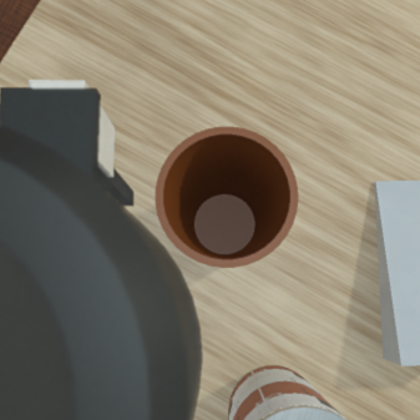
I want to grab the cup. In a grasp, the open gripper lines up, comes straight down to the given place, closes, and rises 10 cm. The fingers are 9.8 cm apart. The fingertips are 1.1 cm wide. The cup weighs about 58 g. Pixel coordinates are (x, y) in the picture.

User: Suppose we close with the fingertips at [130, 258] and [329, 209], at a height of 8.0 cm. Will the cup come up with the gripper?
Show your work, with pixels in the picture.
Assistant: Way in: clear.
The fingers overlap it by 2.8 cm from their tips.
Width at the pads: 5.8 cm
Once gripped, the pads press on it about 20° from head-on.
Weight: about 58 g
Center of mass: [225, 213], 1.4 cm horizontally from the middle of where it's gripped
The pads can hold that.
Answer: Yes
